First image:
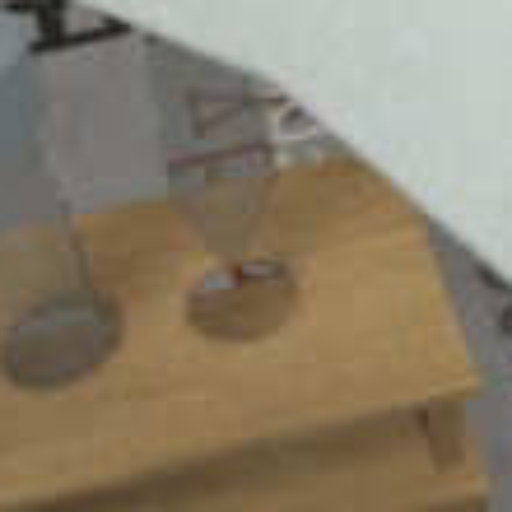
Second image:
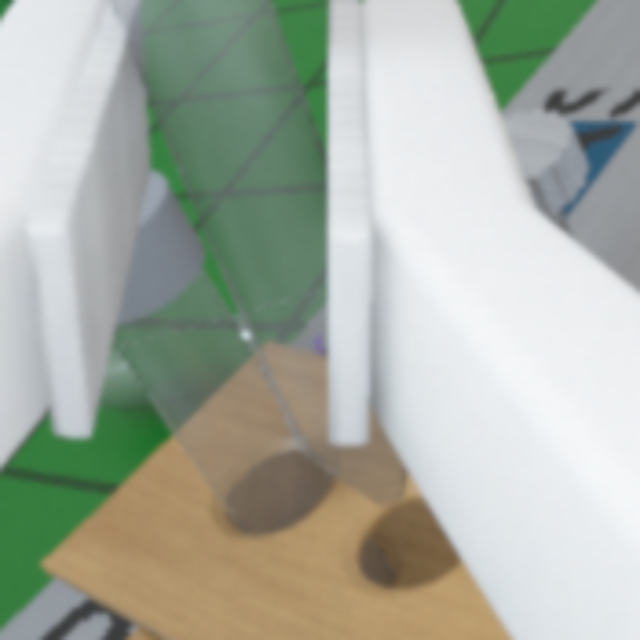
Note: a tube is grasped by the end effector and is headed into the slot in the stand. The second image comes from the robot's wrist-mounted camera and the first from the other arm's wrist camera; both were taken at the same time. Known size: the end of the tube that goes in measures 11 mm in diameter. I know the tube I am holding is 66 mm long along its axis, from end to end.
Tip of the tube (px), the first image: (230, 255)
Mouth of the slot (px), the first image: (241, 294)
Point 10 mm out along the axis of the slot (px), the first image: (224, 224)
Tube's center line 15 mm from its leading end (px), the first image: (215, 132)
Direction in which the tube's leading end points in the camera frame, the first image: [0.00, 0.75, 0.66]
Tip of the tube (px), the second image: (388, 495)
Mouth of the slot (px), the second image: (414, 534)
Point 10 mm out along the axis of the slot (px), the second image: (371, 465)
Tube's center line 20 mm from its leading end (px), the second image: (321, 334)
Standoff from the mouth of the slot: 6 mm
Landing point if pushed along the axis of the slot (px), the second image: (413, 534)
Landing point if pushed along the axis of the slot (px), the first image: (240, 295)
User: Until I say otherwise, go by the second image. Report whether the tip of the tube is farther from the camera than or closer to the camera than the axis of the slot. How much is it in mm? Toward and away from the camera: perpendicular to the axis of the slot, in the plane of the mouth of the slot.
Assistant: 0 mm
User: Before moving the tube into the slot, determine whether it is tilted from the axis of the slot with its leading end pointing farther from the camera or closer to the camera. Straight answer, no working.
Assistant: Farther
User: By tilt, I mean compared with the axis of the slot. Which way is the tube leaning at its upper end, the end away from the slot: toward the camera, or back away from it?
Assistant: Toward the camera
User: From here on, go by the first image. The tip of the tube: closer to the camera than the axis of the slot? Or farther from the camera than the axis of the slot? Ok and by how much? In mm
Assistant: 0 mm
